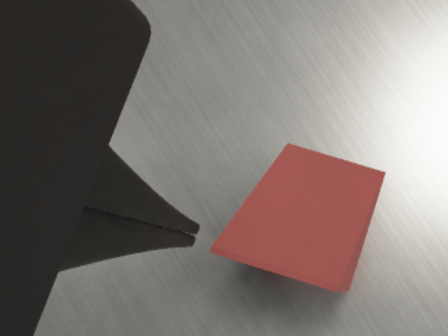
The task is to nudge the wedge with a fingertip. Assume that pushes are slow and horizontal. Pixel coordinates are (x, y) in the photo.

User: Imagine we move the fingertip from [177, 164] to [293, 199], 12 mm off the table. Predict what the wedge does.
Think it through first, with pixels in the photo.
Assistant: In the photo, it goes mostly right.
The center of mass is at [306, 229].
The push's line passes above the center of mass.
Pushing right, above the center of mass, turns it clockwise.
Answer: It slides, and turns clockwise by about 20° (seen from above).
